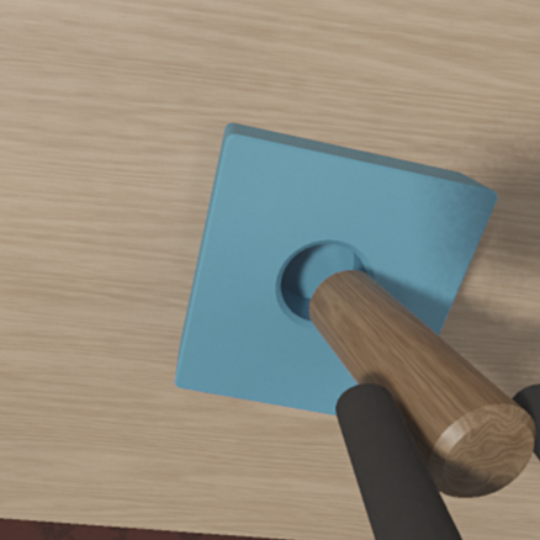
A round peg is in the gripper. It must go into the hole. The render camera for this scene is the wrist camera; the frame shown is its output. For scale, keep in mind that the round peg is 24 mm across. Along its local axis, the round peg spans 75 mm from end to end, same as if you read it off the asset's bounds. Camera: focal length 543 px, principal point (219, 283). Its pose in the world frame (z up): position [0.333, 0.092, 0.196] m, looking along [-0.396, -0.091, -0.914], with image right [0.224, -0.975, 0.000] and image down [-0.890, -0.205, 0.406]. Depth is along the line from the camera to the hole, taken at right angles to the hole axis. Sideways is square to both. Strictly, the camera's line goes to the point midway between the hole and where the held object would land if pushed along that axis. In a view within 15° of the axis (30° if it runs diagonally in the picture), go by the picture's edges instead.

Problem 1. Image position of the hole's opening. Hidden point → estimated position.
(324, 286)
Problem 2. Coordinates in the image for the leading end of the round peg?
(342, 301)
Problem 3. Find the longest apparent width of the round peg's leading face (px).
62 px
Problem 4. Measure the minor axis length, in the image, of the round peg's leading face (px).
51 px
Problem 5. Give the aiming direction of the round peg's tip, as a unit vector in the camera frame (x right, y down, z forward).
[-0.19, -0.39, 0.90]
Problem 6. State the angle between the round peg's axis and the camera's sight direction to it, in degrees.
34.7°
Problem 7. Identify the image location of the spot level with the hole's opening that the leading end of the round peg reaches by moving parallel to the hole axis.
(336, 289)
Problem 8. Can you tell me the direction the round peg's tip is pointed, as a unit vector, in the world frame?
[-0.05, 0.18, -0.98]
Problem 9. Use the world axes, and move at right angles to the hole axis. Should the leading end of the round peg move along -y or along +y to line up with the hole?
+y
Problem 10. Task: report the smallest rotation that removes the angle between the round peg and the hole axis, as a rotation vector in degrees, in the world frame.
[-11, -3, 0]
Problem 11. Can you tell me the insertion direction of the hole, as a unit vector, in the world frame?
[0.00, 0.00, -1.00]
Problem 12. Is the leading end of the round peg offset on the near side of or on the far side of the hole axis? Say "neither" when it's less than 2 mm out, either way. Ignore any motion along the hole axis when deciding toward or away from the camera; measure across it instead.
Far side
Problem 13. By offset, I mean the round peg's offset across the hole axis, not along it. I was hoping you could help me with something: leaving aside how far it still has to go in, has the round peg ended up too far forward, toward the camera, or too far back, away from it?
back
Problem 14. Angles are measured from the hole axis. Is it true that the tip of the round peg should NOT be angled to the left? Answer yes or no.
yes
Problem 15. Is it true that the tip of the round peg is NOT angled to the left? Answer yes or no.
no
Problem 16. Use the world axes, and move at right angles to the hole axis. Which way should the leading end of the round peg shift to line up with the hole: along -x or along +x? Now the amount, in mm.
0.0 mm
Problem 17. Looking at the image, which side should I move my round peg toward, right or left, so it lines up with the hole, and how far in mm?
Left, 3.2 mm
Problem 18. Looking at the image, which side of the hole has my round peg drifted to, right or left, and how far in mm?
Right, 3.2 mm
